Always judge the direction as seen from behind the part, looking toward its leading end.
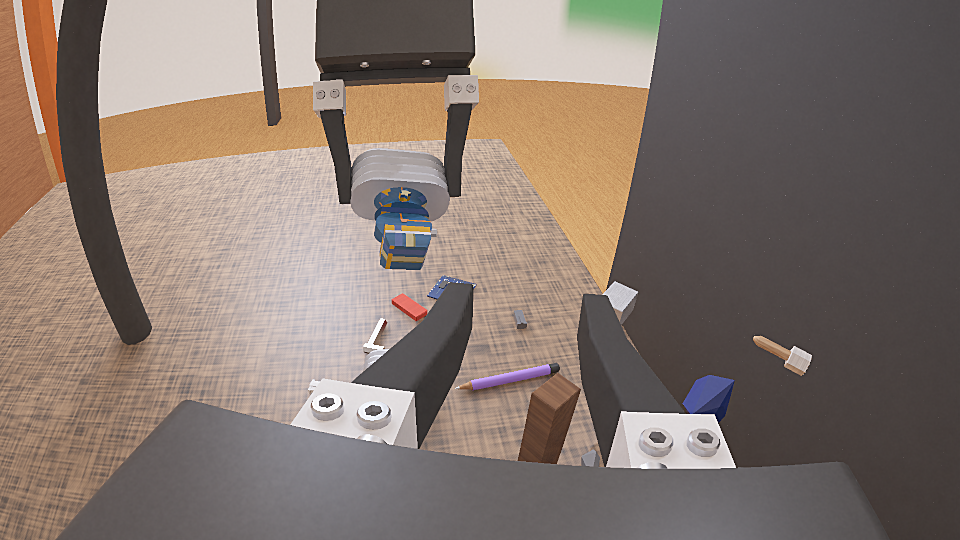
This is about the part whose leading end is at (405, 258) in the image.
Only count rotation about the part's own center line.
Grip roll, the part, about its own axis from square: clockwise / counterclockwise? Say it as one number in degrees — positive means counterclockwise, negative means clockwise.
10

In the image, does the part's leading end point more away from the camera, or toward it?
Toward
